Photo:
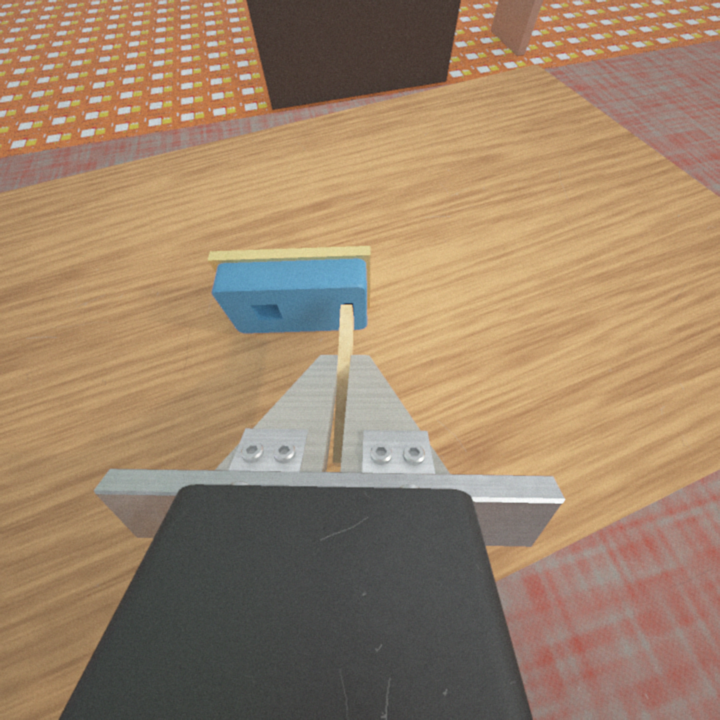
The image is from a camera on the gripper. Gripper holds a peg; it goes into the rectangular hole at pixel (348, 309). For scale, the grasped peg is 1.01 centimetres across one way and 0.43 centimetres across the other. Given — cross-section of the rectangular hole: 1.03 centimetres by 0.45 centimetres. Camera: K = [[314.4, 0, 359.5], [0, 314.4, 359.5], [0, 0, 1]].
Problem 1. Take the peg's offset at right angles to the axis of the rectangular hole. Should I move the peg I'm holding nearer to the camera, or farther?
I should move it farther.
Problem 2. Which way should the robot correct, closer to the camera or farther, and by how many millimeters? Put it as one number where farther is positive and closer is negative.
+16.6 mm
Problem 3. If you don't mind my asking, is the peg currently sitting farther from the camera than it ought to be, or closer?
closer
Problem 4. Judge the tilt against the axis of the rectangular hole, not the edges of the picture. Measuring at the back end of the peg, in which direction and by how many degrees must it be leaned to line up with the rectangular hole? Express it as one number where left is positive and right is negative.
-2°
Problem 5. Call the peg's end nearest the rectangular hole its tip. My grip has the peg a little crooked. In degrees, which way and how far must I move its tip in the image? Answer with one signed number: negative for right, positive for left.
2°
